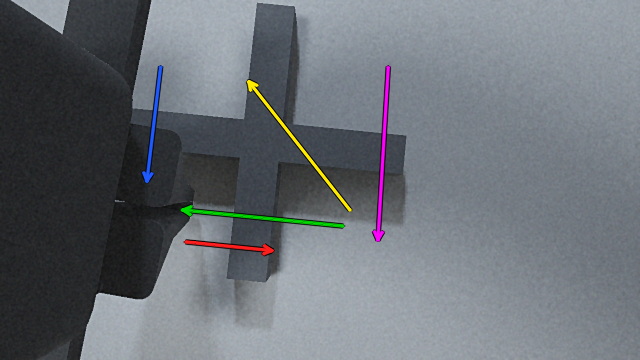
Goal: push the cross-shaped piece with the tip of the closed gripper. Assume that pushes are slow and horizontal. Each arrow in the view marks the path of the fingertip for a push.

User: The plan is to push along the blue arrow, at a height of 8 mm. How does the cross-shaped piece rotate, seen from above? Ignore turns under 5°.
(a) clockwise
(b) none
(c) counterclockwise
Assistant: c
